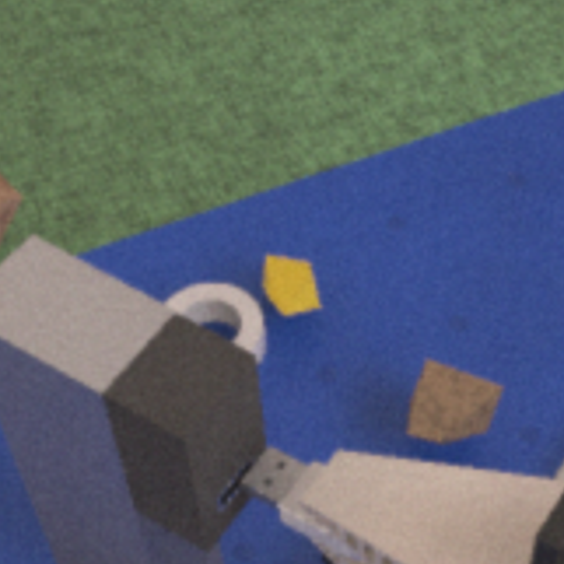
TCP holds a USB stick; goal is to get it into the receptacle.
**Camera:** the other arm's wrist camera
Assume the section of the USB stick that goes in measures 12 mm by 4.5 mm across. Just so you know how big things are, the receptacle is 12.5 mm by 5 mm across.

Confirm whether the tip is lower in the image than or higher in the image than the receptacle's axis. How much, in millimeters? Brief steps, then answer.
Tip at [255, 468], receptacle at [236, 483]
Gap along the axis ≈ 2.7 mm
Pushed straight in, it lands at [246, 462]
Its miss has a component of 23.0 px up in the image
Scale that way ≈ 4.2 px/mm
Offset = 23.0 / 4.2 = 5.5 mm
Final answer: higher, 5.5 mm
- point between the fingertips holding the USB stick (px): [320, 490]
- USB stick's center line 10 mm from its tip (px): [290, 486]
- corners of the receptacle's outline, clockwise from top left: [250, 459], [252, 469], [221, 507], [220, 497]
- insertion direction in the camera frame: [-0.86, -0.44, 0.27]
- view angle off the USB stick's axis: 68 degrees
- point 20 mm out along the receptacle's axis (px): [305, 522]
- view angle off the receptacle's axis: 70 degrees
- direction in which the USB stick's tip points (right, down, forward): [-0.86, -0.42, 0.30]
